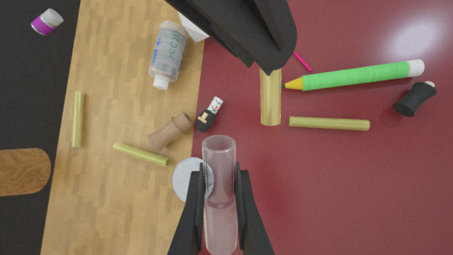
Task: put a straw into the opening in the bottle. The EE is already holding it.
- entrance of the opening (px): [218, 142]
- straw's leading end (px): [270, 122]
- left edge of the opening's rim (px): [205, 142]
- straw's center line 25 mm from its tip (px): [270, 76]
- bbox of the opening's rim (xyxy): [204, 135, 232, 150]
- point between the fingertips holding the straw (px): [270, 53]
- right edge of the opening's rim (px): [232, 143]
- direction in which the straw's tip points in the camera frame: [0.07, 0.93, 0.35]
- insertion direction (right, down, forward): [0.00, 0.90, 0.45]
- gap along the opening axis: 2.2 mm
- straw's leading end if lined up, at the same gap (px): [218, 138]
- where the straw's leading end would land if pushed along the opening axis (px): [270, 126]
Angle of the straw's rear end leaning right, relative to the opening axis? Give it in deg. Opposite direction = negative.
-5
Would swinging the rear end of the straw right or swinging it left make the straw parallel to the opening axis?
right
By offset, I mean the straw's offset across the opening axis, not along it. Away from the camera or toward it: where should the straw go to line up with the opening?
Toward it
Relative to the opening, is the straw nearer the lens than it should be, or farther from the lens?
Farther
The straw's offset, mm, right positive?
26.3 mm
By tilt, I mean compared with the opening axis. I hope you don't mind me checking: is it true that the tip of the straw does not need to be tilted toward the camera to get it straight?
Yes
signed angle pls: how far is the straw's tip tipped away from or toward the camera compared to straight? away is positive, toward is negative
-5°
